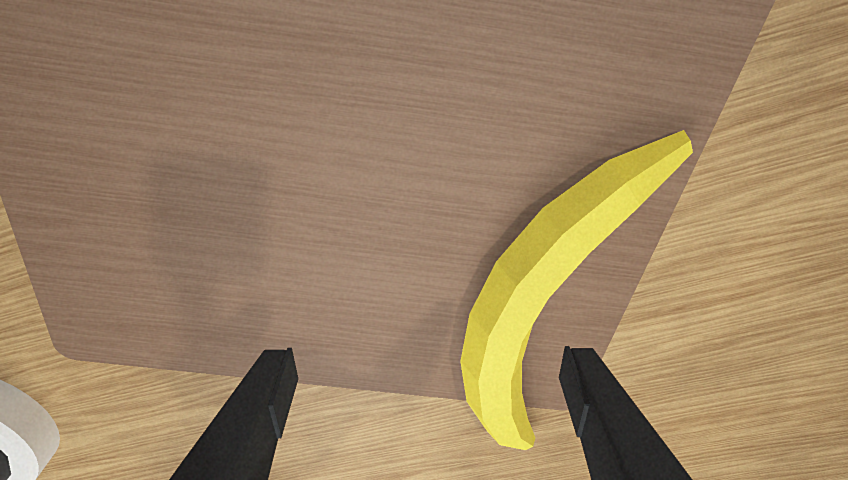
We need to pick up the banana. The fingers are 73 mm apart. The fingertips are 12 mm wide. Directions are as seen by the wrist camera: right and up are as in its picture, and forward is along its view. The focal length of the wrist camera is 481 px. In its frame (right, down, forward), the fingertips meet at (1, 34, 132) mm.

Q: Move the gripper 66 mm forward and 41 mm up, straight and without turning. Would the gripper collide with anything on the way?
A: Yes

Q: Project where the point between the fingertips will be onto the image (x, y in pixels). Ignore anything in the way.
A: (427, 221)

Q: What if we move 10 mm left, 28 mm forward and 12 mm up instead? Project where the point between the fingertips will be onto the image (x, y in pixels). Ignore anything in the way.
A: (395, 304)

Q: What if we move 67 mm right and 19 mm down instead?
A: (671, 429)
